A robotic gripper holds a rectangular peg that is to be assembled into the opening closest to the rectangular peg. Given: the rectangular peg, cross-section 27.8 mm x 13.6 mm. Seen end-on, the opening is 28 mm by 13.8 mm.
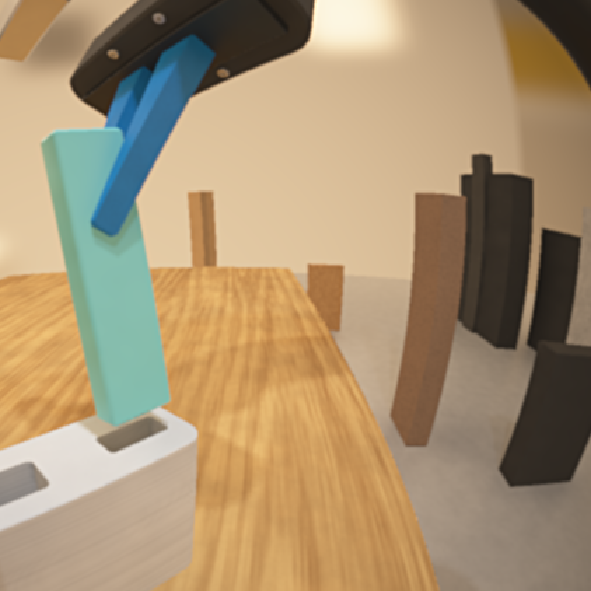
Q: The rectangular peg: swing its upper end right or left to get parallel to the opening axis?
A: right
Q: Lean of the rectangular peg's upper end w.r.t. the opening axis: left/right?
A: left
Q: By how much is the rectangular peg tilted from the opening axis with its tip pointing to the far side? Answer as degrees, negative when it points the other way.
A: -6
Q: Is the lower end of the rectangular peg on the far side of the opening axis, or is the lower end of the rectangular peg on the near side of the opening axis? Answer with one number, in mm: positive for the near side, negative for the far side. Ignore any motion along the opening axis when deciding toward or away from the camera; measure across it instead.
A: -1.3
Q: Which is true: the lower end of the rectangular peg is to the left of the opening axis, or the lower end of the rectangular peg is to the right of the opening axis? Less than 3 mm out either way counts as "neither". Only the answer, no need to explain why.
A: neither
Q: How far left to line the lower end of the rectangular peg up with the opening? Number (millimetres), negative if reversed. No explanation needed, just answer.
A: 1.8
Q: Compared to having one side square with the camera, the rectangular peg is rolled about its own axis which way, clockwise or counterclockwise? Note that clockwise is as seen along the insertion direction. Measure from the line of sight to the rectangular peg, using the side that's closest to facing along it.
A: counterclockwise
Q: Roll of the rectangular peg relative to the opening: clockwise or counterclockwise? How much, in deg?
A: 0°
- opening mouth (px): [132, 433]
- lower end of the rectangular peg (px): [134, 410]
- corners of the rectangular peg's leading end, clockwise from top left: [100, 418], [151, 396], [168, 402], [115, 426]
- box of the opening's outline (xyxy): [93, 415, 170, 454]
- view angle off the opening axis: 58°
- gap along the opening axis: 9.6 mm
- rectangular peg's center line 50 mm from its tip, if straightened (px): [124, 283]
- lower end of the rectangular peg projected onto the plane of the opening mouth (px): [136, 431]
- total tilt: 8°
